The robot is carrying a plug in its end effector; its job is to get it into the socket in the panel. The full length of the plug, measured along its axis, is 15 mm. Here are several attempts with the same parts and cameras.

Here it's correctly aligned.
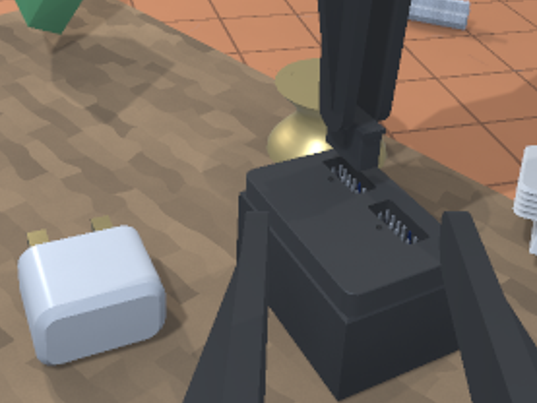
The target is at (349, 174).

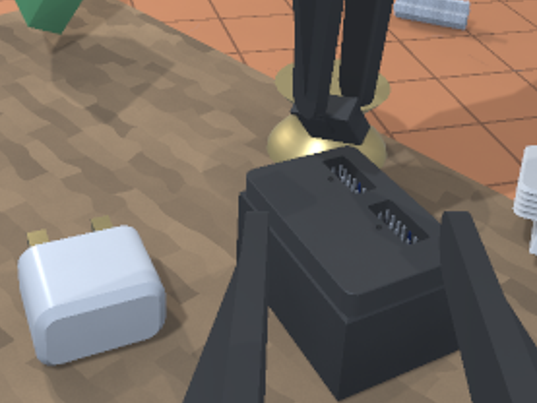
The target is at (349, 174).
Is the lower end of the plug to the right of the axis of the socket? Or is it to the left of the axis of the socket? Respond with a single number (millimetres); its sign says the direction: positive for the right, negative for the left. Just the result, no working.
-5

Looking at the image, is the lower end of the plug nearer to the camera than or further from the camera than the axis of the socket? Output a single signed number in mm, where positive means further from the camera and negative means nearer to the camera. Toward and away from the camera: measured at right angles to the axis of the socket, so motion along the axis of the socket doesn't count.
1
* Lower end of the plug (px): (340, 131)
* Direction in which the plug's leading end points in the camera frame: [0.40, 0.66, 0.63]

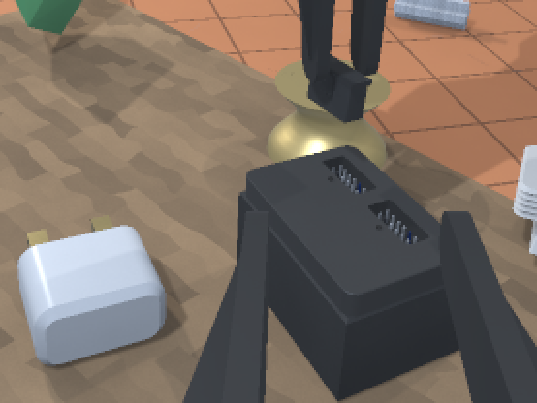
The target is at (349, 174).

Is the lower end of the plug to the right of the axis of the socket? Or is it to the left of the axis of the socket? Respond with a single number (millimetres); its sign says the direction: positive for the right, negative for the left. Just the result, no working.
-7

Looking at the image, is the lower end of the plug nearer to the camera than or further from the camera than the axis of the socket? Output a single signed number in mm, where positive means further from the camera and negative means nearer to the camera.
9
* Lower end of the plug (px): (333, 107)
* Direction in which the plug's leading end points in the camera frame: [-0.13, 0.92, 0.36]

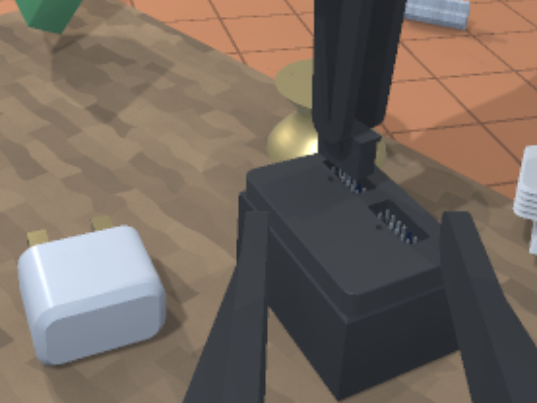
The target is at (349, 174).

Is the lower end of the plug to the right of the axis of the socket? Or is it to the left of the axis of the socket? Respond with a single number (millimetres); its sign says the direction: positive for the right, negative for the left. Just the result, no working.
-2

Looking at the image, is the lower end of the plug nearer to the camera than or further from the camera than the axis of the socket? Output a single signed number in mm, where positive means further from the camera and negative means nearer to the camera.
-2
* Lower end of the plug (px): (344, 162)
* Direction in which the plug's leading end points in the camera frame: [-0.06, 0.92, 0.40]

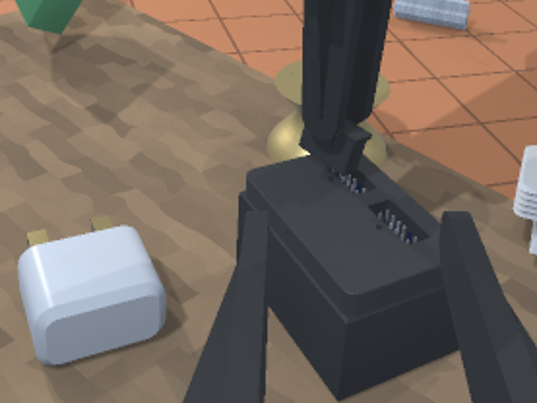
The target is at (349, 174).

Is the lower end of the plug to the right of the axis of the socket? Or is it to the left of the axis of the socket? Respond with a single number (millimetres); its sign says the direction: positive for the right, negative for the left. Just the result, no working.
-8

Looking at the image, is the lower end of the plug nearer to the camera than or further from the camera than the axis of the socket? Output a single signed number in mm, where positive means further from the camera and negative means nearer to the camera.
2
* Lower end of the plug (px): (327, 157)
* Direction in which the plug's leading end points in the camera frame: [-0.24, 0.90, 0.37]

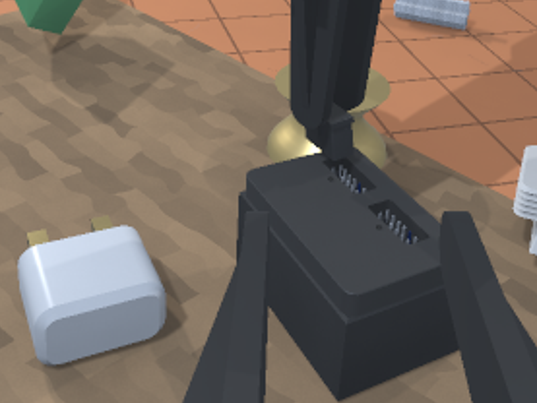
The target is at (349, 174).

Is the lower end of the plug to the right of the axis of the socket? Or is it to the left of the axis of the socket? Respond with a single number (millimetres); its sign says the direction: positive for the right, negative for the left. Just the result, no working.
-8

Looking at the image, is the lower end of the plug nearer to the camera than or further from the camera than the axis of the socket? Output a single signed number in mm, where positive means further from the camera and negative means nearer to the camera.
12
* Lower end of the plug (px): (329, 146)
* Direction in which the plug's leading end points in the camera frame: [0.09, 0.93, 0.36]

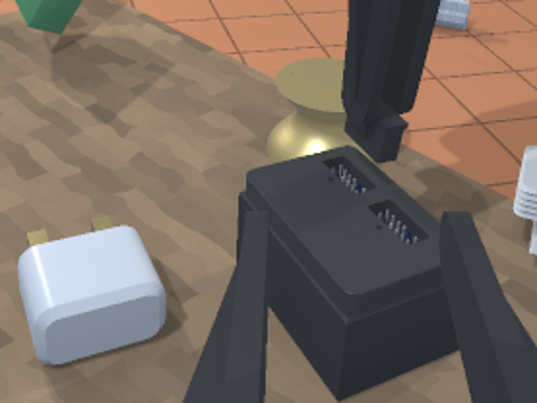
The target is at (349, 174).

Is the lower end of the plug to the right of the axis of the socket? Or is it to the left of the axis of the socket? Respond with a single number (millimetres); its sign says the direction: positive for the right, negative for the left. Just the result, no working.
6

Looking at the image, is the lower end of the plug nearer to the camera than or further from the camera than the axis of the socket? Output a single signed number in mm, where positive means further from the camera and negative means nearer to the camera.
1
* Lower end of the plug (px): (369, 145)
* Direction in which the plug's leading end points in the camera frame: [-0.15, 0.89, 0.42]

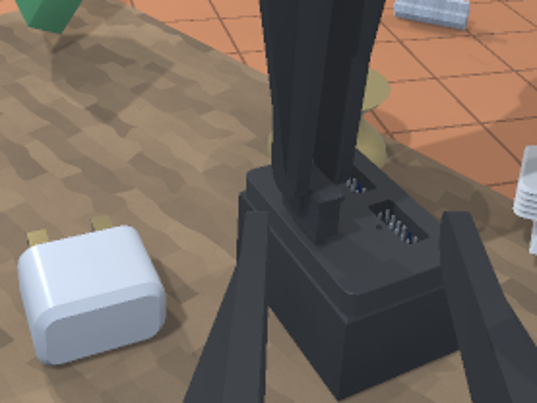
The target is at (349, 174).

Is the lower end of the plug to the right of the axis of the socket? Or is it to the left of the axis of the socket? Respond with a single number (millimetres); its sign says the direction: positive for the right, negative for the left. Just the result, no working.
-12

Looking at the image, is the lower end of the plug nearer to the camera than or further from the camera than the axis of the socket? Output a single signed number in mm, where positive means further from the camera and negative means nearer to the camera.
-31
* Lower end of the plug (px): (308, 218)
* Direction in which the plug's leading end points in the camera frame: [-0.06, 0.90, 0.43]
